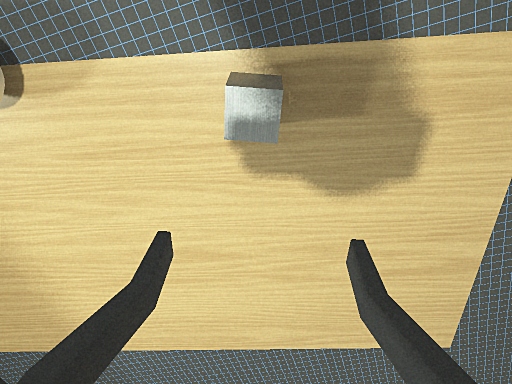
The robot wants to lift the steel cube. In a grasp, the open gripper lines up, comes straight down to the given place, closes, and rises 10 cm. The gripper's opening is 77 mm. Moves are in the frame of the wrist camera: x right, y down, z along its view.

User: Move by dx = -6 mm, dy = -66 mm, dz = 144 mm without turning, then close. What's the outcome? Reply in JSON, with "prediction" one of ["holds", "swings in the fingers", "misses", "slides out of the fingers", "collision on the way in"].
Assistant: {"prediction": "misses"}

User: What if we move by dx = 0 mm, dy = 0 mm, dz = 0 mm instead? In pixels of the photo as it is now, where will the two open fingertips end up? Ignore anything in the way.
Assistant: (172, 244) and (348, 251)

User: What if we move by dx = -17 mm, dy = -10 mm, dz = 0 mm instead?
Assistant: (134, 220) and (309, 228)

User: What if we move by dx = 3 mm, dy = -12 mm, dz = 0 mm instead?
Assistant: (179, 216) and (355, 223)

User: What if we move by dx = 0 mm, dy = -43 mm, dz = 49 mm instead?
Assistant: (192, 156) and (325, 161)

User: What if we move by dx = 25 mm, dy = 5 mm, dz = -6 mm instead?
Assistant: (228, 257) and (411, 265)

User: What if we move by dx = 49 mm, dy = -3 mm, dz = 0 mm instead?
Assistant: (284, 236) and (461, 244)

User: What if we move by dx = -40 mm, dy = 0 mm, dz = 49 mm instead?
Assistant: (123, 231) and (256, 237)

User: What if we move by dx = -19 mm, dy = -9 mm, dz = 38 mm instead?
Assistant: (154, 216) and (295, 222)
